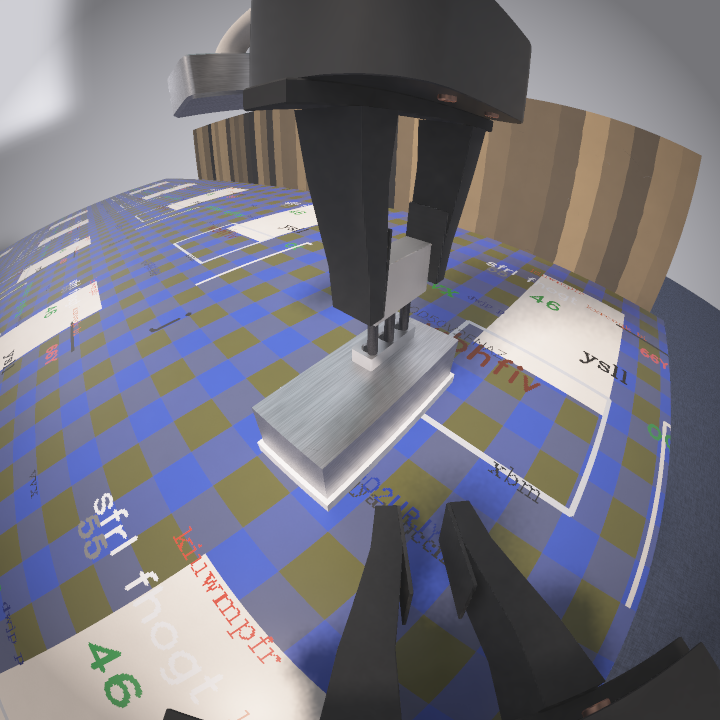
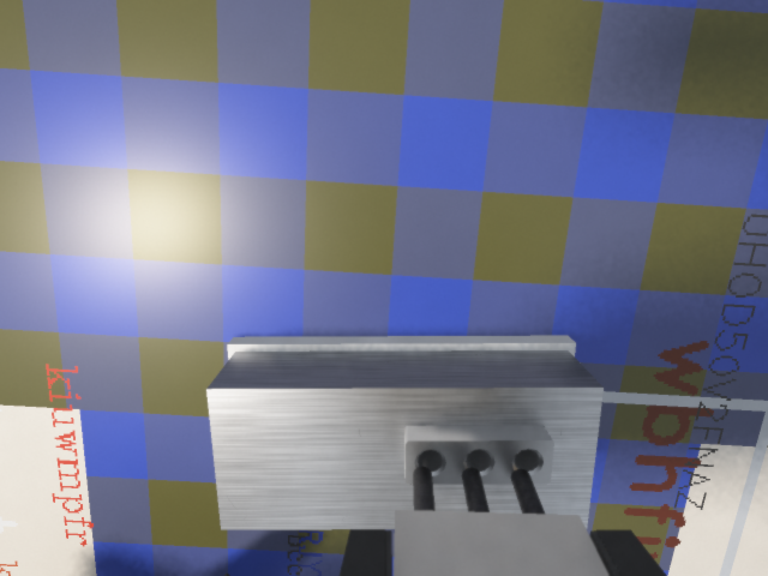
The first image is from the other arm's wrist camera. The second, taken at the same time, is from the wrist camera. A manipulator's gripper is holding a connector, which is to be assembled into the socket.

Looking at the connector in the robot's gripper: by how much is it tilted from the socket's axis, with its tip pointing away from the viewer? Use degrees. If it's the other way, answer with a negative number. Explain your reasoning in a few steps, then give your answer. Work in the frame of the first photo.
Tip at [388, 339]
30 mm back along its center line: [391, 283]
If it were straight, that would be at [393, 282]
The difference has a component of 1.1 px toward the viewer
At about 1.07 px/mm, that's 1.1 / 1.07 = 1.0 mm
Its tail end leans asin(1.0 / 30) = 2° that way, so its tip points away from the viewer
Final answer: 2
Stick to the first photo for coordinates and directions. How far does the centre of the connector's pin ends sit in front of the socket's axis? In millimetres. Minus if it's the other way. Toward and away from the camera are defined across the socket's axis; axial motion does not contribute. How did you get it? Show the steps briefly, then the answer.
The first photo: tip at [388, 339], socket at [385, 336]
The second photo: tip at [471, 475], socket at [479, 462]
Let g be the gap along the axis, d the offset away from the first photo's camera, and s the offset to the right in the first photo
s ≈ 1.6 mm
In the first photo it looks -1.4 mm out along the axis: 0.81 g + 0.59 d = -1.4
In the second photo it looks -2.8 mm across the axis (right is positive): 0.96 d + 0.28 s = -2.8
Solving: g = 0.7 mm, d = -3.4 mm
Final answer: 3.4
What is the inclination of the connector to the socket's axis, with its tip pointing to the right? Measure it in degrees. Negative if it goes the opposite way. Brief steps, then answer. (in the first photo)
Tip at [388, 339]
30 mm back along its center line: [391, 283]
If it were straight, that would be at [393, 282]
The difference has a component of 1.5 px to the left
At about 2.4 px/mm, that's 1.5 / 2.4 = 0.6 mm
Its tail end leans asin(0.6 / 30) = 1° that way, so its tip points to the right
Final answer: 1
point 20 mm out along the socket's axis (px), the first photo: [388, 300]
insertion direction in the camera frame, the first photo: [-0.02, 0.76, 0.65]
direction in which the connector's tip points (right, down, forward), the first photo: [0.01, 0.74, 0.67]
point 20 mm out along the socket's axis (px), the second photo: [497, 520]
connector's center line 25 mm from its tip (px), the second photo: [487, 554]
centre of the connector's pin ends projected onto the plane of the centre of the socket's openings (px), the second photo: [470, 474]
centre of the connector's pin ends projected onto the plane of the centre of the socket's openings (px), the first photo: [388, 340]
